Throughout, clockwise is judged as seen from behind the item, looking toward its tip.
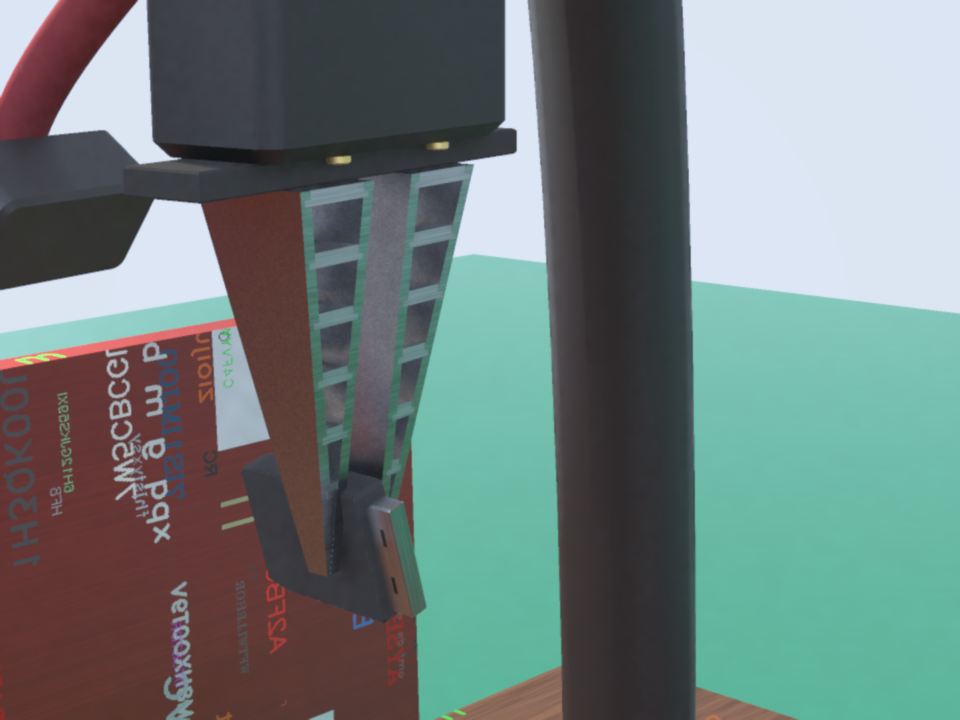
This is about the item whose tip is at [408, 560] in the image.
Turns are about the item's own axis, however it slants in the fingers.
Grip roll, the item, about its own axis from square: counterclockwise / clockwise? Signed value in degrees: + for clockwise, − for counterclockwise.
15

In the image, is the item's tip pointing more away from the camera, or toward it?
toward
